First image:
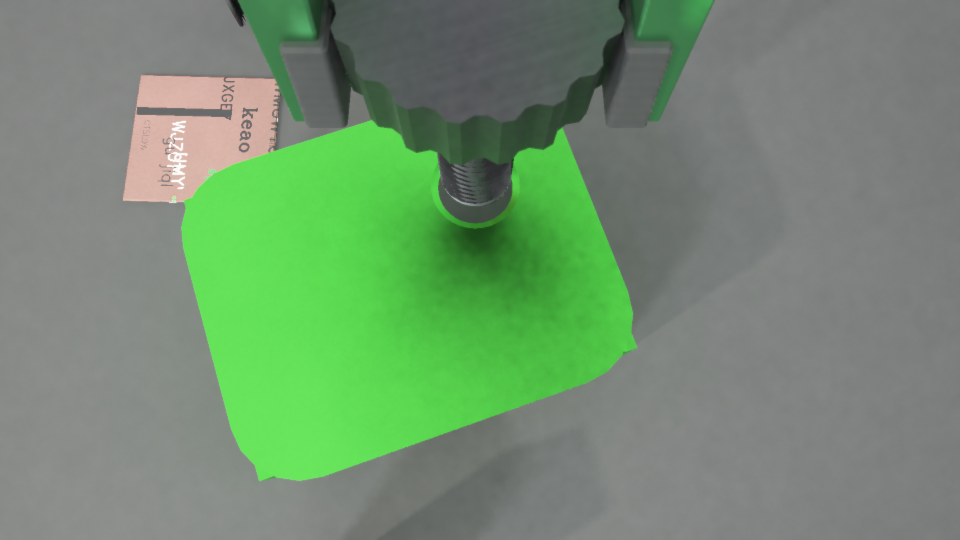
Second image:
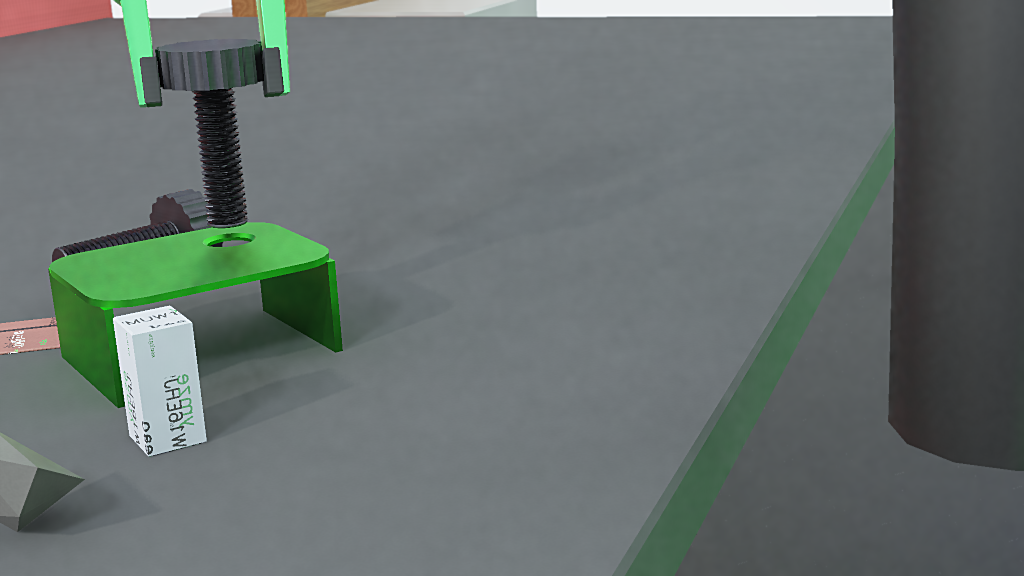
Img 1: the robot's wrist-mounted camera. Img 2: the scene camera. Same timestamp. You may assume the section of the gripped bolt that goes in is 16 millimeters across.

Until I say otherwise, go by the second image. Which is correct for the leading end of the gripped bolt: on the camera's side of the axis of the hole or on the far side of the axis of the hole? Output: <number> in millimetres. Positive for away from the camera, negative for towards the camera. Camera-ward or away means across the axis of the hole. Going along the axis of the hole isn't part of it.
0
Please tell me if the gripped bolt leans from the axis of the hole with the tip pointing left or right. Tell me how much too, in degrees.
0.2 deg left
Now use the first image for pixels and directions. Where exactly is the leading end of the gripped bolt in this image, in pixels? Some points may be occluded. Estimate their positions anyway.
(475, 173)
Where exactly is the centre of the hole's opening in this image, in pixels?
(475, 185)
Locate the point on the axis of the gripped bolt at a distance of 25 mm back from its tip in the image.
(476, 125)
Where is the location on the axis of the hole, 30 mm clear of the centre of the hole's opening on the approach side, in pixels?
(475, 131)
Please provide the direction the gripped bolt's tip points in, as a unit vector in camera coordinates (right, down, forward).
[-0.01, 0.23, 0.97]
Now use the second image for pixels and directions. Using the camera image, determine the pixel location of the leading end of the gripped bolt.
(227, 223)
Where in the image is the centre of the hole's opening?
(229, 239)
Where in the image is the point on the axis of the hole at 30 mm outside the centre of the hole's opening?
(220, 163)
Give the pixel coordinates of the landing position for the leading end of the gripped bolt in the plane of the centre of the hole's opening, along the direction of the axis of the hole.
(229, 239)
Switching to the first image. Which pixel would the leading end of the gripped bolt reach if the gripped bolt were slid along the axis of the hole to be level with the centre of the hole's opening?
(475, 183)
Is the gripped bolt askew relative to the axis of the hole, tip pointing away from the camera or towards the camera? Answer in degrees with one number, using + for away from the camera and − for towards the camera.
-0.1
